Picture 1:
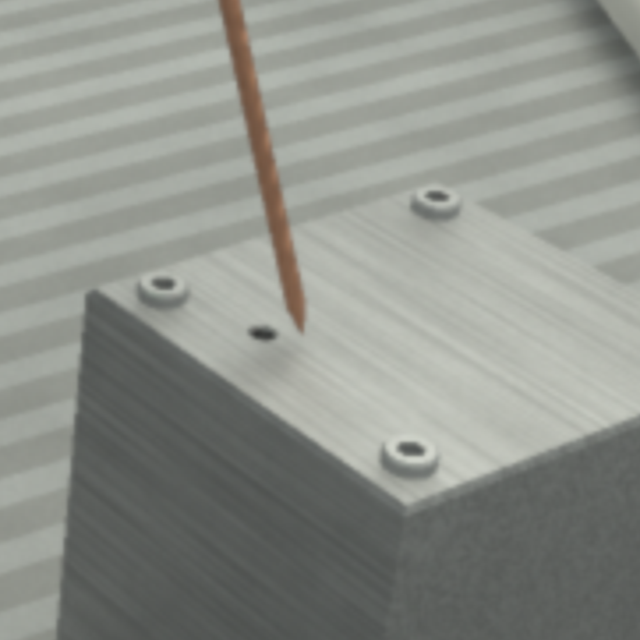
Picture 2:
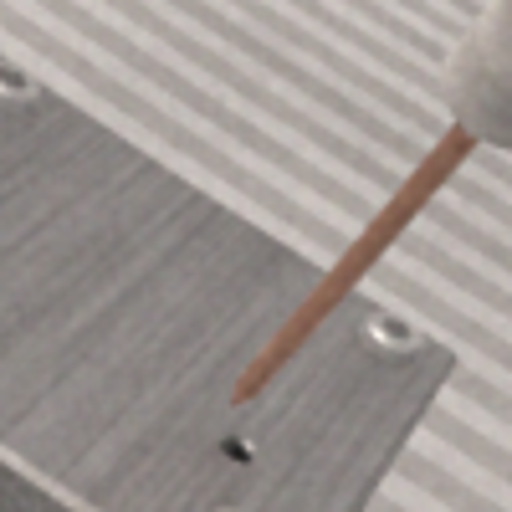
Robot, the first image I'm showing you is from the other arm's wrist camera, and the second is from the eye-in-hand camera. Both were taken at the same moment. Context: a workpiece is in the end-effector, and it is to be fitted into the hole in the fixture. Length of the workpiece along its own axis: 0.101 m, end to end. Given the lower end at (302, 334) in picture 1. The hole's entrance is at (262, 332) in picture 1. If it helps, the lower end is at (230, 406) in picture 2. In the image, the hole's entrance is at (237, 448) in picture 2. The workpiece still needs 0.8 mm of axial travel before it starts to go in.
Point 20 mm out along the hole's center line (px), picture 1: (286, 152)
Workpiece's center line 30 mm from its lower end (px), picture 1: (239, 47)
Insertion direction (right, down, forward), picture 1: [0.00, 0.85, 0.53]
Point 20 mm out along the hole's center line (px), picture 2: (362, 240)
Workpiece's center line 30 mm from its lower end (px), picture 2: (422, 184)
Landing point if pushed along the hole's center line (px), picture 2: (226, 413)
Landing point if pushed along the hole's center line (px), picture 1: (301, 340)
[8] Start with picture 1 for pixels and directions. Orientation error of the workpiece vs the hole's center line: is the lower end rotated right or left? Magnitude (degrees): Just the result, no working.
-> Right, 18°
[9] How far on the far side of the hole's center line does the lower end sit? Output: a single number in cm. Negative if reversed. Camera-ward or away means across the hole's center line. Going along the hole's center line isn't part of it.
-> -0.06
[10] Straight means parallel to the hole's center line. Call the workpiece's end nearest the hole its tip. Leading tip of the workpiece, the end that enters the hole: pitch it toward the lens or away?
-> Away
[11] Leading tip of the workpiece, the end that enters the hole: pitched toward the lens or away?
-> Toward the lens
